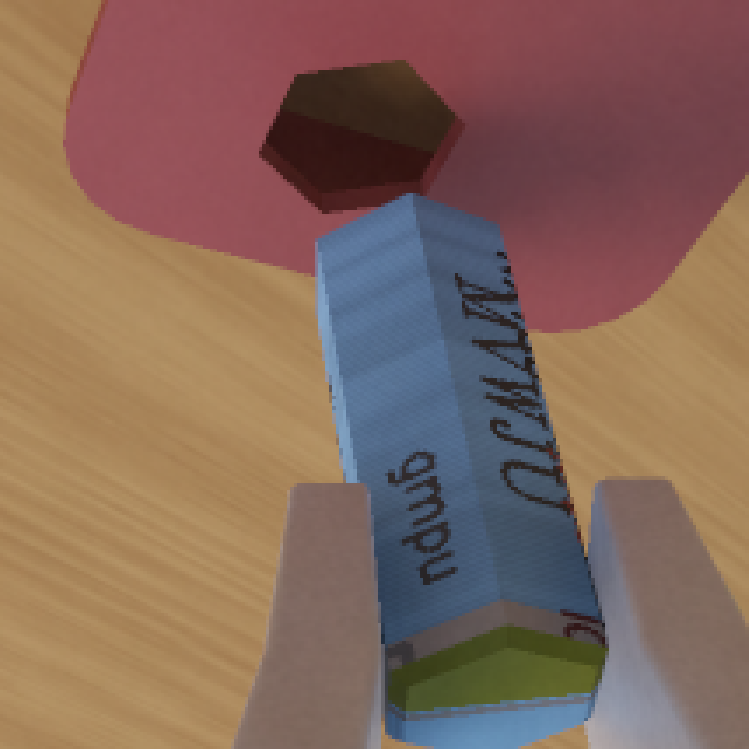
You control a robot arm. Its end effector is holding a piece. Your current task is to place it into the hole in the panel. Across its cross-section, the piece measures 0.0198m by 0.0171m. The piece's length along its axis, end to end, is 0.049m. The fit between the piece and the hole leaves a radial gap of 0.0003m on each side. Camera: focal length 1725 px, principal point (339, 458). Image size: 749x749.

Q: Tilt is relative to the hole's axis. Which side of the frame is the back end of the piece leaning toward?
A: Right
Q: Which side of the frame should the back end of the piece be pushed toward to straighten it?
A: Left
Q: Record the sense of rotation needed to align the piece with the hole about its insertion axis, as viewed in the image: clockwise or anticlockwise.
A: clockwise
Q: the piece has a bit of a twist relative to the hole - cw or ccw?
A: ccw
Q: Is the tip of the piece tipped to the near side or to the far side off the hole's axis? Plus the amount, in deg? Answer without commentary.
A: Near side, 2°
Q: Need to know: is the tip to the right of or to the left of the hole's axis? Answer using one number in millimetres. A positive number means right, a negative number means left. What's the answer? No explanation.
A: +3.0
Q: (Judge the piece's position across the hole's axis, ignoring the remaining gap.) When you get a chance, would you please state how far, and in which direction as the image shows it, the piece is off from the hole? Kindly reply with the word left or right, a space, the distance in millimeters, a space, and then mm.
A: right 3.0 mm
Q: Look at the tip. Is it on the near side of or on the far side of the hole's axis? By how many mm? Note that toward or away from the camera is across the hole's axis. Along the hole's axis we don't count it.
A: Far side, 5.9 mm
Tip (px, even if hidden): (404, 259)
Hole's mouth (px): (361, 139)
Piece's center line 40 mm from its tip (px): (477, 607)
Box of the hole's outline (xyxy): [262, 60, 460, 211]
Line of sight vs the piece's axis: 46°
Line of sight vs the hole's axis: 40°
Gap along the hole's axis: 11.2 mm
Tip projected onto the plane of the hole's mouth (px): (396, 182)
